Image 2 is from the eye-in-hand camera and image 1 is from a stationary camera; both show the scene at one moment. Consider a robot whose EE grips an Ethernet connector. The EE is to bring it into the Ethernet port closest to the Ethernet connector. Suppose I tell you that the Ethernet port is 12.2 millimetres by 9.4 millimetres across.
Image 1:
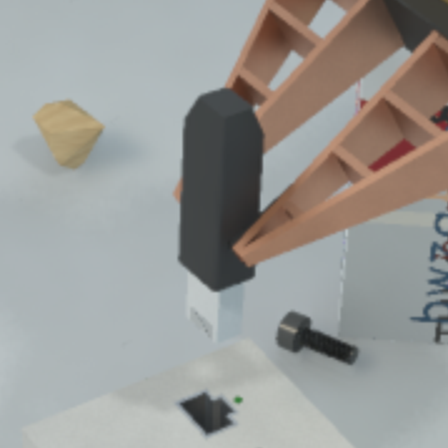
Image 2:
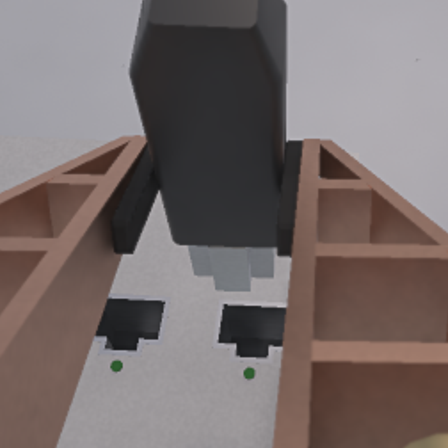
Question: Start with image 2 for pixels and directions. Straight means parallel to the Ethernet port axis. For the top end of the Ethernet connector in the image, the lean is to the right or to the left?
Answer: right

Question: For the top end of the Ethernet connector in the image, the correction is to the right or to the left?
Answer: left

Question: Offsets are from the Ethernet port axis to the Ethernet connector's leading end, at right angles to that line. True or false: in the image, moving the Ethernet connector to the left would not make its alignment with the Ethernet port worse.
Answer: False

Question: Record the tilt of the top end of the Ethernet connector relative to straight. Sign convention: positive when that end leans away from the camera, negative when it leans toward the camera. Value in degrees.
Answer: -3°

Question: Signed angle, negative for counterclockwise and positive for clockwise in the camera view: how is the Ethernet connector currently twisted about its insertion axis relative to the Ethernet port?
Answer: -2°

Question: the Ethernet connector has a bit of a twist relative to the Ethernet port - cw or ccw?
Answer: ccw
